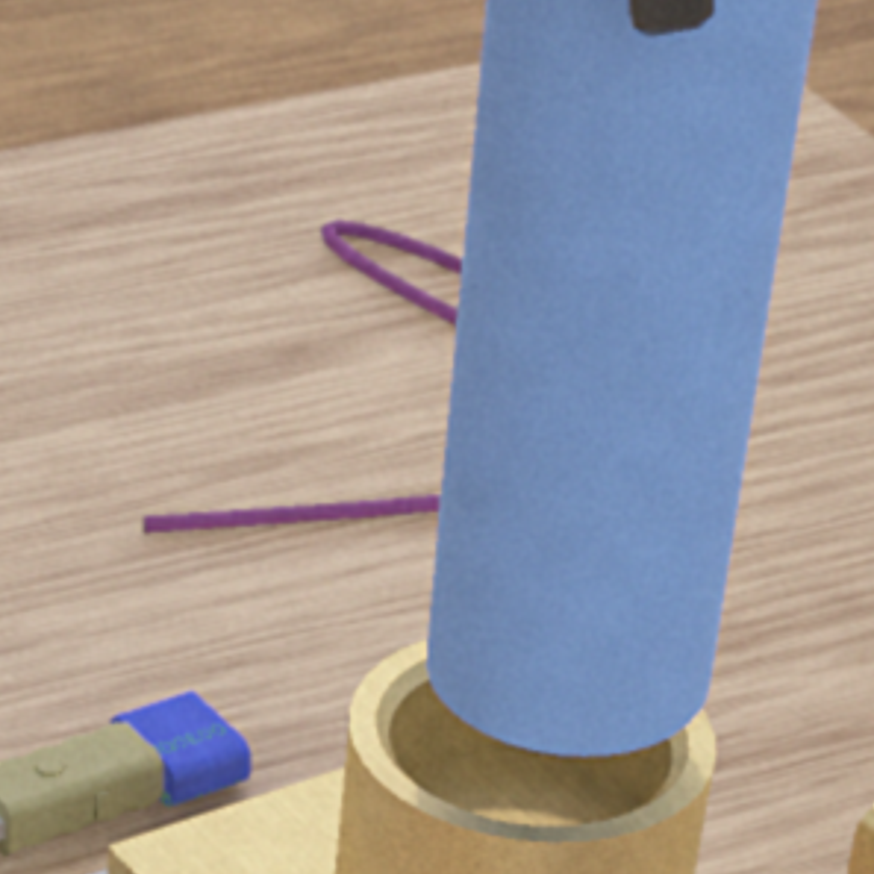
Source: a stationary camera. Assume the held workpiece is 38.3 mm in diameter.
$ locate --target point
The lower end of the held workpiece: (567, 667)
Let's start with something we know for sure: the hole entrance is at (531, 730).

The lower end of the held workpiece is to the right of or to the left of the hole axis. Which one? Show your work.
Tip at (567, 667), hole at (531, 730)
Gap along the axis ≈ 10.9 mm
Pushed straight in, it lands at (558, 732)
Its miss has a component of 26.7 px to the right
Scale that way ≈ 7.38 px/mm
Offset = 26.7 / 7.38 = 3.6 mm
Final answer: right

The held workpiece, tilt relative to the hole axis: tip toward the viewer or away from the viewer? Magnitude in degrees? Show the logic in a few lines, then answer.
If it were straight, the held workpiece would be seen about 56° from end-on
It's seen about 53° from end-on
Its back end leans 56 - 53 = 3° toward the viewer, so its tip points away from the viewer
Final answer: 3° away

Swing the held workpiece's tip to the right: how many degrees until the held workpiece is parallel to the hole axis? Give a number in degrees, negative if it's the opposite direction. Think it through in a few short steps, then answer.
Tip at (567, 667)
50 mm back along its center line: (606, 351)
If it were straight, that would be at (612, 343)
The difference has a component of 4.6 px to the left
At about 7.99 px/mm, that's 4.6 / 7.99 = 0.6 mm
Its back end leans asin(0.6 / 50) = 1° that way, so its tip points to the right
Final answer: -1

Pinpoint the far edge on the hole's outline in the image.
(543, 652)

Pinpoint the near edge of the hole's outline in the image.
(520, 814)

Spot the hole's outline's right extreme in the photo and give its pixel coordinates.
(674, 749)

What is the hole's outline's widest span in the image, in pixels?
286

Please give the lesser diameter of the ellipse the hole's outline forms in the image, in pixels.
163

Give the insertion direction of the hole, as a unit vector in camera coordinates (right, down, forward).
[-0.02, 0.80, 0.60]

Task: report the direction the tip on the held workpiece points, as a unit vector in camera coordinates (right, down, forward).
[0.00, 0.77, 0.64]
